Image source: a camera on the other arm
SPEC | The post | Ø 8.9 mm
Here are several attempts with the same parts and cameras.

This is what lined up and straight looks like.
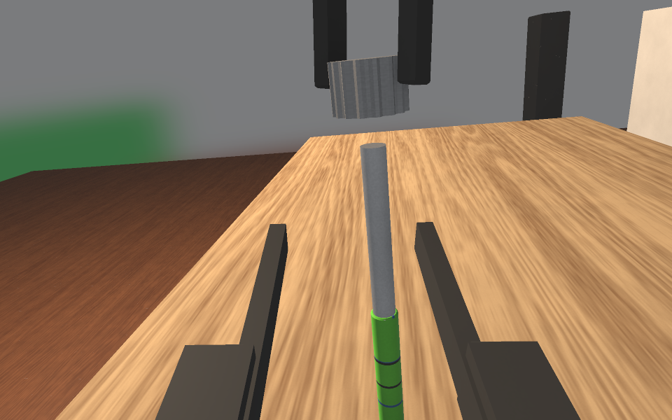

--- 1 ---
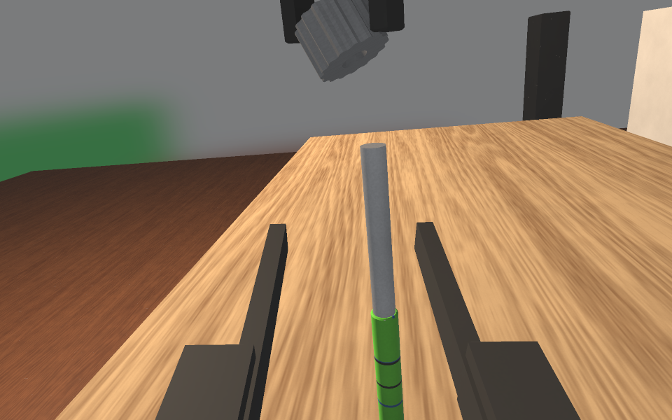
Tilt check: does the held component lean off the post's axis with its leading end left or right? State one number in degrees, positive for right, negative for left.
25
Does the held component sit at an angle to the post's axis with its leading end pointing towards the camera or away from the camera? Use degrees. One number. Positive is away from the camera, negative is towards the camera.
-19
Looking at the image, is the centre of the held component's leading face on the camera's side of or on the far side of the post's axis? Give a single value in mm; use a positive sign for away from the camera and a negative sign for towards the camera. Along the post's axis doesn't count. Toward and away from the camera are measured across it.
2.4
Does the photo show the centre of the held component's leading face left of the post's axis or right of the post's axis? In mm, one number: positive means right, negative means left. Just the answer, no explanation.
-4.0
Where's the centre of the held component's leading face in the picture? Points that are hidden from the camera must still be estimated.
(354, 59)
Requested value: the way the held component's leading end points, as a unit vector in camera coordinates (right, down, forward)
[0.49, 0.87, -0.01]

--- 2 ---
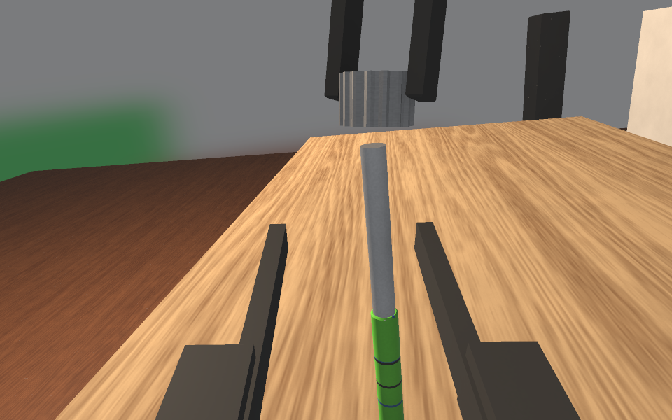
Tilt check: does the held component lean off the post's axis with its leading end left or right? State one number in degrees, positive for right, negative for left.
-5
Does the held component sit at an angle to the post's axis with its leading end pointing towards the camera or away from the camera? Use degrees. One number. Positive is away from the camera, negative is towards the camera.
-6
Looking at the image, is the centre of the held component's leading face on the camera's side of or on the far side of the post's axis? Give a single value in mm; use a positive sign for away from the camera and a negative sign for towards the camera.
3.1
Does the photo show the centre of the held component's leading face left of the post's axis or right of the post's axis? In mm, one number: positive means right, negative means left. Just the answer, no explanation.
1.6
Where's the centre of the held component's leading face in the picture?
(376, 125)
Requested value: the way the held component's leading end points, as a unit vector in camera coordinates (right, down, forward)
[0.00, 0.97, 0.25]

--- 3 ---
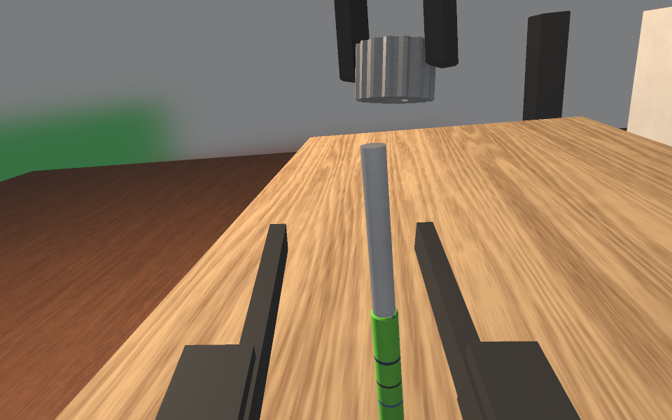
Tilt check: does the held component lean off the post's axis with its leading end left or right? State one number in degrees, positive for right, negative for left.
-5
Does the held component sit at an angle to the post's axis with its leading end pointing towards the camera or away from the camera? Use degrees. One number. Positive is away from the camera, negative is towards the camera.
-11
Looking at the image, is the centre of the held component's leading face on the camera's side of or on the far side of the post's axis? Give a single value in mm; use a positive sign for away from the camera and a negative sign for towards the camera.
-1.2
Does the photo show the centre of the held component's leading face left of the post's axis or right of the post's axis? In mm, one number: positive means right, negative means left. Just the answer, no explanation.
7.8
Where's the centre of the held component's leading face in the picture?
(393, 100)
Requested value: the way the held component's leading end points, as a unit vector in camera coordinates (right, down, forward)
[-0.01, 0.99, 0.16]

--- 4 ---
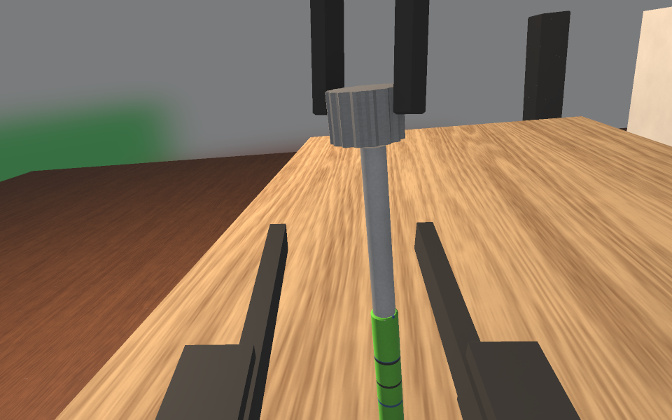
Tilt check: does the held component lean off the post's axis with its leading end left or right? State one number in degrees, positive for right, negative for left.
0
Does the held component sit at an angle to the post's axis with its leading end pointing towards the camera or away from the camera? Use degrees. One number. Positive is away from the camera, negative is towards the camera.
0
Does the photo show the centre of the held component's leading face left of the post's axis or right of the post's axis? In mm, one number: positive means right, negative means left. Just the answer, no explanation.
-1.7
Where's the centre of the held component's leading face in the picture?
(367, 139)
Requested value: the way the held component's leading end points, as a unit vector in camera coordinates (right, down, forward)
[0.10, 0.93, 0.34]

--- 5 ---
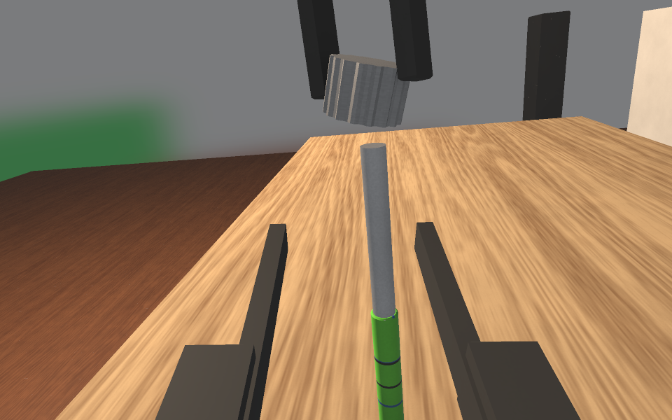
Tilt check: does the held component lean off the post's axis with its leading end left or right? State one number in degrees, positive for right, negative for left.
-14
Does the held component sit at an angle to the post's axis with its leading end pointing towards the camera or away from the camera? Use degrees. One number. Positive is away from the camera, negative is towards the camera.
4
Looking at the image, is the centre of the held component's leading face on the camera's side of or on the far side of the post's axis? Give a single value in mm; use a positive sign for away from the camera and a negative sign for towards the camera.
-5.4
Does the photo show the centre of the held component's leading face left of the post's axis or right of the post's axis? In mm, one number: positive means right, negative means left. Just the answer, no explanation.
-2.9
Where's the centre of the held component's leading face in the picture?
(361, 116)
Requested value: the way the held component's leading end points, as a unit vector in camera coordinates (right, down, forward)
[-0.14, 0.90, 0.42]

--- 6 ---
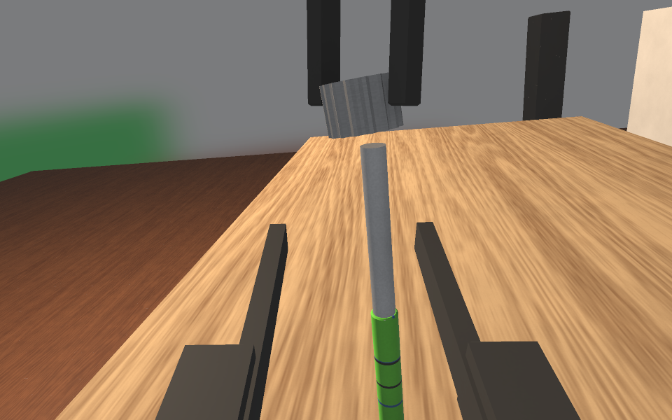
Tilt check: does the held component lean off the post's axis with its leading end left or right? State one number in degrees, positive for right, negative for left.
5
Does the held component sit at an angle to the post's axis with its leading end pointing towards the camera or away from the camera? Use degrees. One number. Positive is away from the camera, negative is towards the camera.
-5
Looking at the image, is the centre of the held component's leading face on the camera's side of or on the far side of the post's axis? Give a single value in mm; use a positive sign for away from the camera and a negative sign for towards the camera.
-0.3
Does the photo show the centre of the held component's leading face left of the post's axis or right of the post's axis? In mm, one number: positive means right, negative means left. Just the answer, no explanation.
-2.0
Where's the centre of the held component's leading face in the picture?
(365, 131)
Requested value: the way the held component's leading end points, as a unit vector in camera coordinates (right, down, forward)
[0.18, 0.95, 0.25]

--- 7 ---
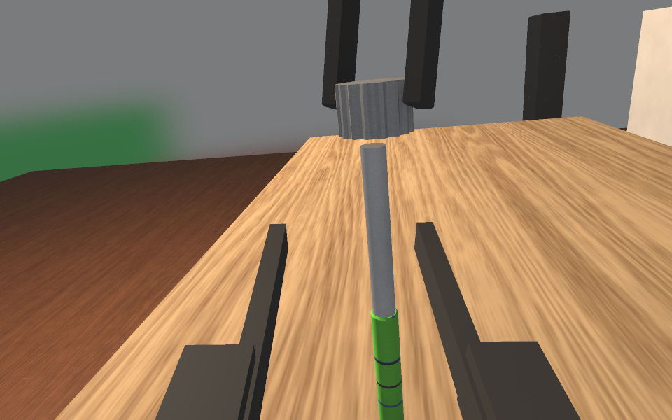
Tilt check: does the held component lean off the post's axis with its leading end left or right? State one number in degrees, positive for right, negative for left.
0
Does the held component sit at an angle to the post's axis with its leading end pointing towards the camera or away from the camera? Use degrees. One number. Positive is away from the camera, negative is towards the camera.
-1
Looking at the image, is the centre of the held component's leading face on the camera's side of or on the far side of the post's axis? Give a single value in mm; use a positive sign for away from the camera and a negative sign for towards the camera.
2.0
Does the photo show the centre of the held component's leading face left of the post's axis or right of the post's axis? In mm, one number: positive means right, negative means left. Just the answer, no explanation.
1.4
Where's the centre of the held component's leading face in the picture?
(376, 132)
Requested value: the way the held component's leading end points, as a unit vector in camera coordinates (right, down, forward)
[0.09, 0.94, 0.33]
